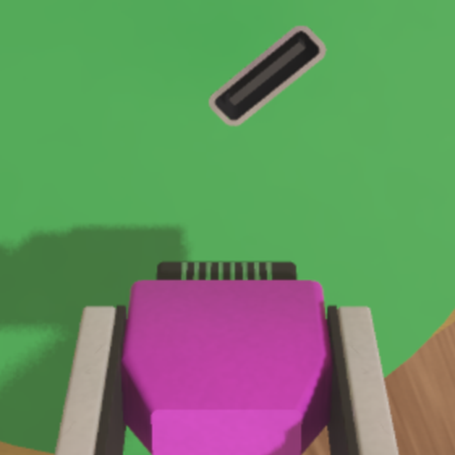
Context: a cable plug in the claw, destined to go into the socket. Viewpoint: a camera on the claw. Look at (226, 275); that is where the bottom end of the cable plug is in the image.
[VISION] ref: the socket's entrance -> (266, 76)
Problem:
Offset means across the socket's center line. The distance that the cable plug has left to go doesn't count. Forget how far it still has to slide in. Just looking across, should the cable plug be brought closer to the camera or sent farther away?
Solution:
closer

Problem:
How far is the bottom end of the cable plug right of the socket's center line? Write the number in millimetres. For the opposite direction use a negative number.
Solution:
-5

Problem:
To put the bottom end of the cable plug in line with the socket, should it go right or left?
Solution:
Right

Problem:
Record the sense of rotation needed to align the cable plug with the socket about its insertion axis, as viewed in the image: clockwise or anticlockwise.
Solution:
anticlockwise

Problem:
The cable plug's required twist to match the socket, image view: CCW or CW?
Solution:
CCW

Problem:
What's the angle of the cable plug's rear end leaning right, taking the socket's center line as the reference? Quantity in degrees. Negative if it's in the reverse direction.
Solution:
+1
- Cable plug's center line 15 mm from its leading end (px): (226, 361)
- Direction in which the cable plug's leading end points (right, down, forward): [0.00, -0.37, 0.93]
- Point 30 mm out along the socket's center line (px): (273, 189)
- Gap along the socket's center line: 28 mm
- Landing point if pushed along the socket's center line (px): (228, 156)
